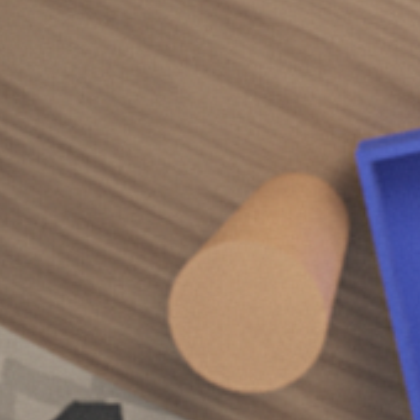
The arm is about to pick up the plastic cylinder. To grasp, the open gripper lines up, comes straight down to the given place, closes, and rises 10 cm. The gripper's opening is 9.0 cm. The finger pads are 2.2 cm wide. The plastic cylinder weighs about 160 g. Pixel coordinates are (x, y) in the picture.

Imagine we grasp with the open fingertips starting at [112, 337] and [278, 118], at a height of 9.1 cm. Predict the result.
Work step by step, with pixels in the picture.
Way in: clear.
The fingers overlap it by 2.6 cm from their tips.
They meet a corner or a slope.
That's too steep for friction to hold.
Answer: It slips out as the fingers close.
